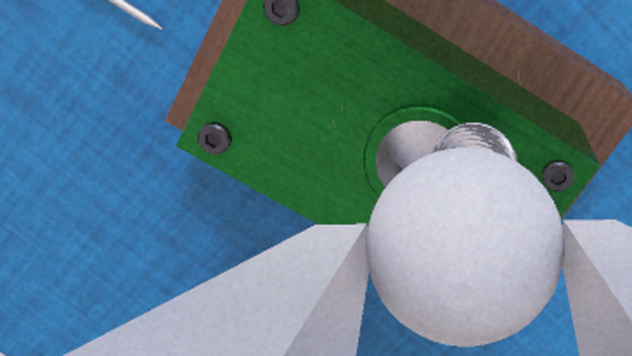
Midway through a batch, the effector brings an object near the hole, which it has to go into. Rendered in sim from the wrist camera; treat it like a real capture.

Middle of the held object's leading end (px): (473, 162)
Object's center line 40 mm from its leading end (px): (460, 294)
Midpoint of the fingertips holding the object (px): (465, 240)
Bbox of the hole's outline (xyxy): [376, 120, 464, 204]
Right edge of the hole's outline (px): (464, 168)
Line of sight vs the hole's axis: 21°
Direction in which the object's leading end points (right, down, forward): [0.06, -0.38, 0.92]
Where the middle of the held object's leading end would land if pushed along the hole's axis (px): (473, 143)
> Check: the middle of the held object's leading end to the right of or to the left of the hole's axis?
Right
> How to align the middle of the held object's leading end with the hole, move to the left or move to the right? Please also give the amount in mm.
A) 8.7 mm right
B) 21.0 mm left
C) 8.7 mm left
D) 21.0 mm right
C
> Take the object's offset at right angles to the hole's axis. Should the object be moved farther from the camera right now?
Yes
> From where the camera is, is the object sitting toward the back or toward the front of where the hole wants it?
front
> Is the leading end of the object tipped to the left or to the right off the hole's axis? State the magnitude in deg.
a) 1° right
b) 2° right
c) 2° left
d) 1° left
b
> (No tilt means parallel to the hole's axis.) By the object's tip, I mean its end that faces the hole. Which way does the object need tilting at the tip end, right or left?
Left
